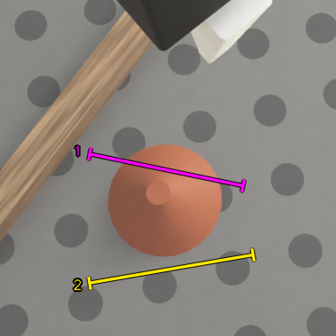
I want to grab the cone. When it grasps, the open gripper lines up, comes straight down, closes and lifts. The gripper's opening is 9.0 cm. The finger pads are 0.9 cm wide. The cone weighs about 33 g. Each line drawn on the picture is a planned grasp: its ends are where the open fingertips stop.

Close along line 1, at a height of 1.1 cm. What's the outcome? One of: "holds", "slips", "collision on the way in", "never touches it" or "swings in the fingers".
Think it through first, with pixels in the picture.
Open fingertips: (89, 154) and (243, 185)
Way in: clear.
The fingers overlap it by 1.0 cm from their tips.
They meet a corner or a slope.
That's too steep for friction to hold.
Answer: slips
